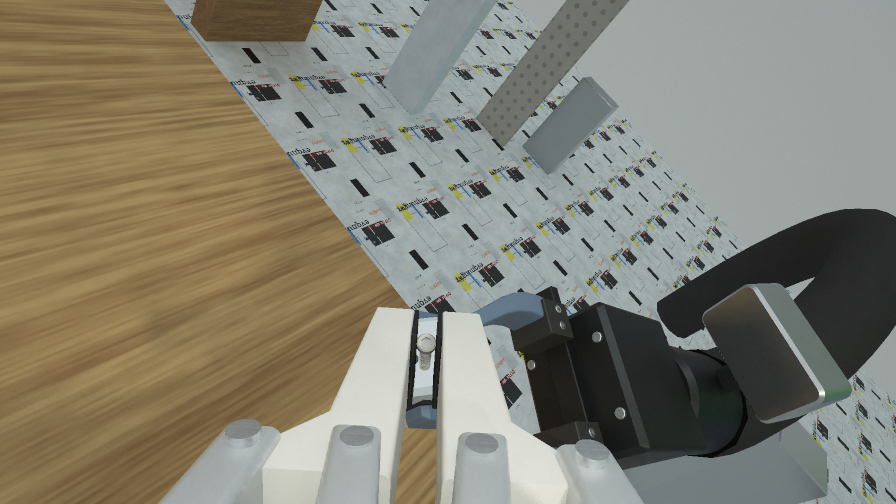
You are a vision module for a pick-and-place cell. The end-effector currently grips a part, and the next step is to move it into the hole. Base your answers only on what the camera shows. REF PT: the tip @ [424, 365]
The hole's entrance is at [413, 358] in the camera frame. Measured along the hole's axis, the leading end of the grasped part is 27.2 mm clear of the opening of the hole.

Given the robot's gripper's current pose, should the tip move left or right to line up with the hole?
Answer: left
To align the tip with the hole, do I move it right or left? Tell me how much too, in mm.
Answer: left, 3.4 mm
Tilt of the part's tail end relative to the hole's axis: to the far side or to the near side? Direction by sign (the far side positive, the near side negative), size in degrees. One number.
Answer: 0
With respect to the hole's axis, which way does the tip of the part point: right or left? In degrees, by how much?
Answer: 0°
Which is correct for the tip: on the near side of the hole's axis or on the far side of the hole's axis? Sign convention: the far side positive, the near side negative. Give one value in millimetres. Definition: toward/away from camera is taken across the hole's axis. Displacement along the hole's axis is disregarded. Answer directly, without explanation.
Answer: -10.8
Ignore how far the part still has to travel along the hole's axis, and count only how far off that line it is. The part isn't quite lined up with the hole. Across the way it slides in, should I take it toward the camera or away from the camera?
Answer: away
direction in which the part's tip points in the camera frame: [-0.06, 0.51, 0.86]
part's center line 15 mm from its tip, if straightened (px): [426, 345]
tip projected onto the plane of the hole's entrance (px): [422, 393]
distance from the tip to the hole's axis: 11.4 mm
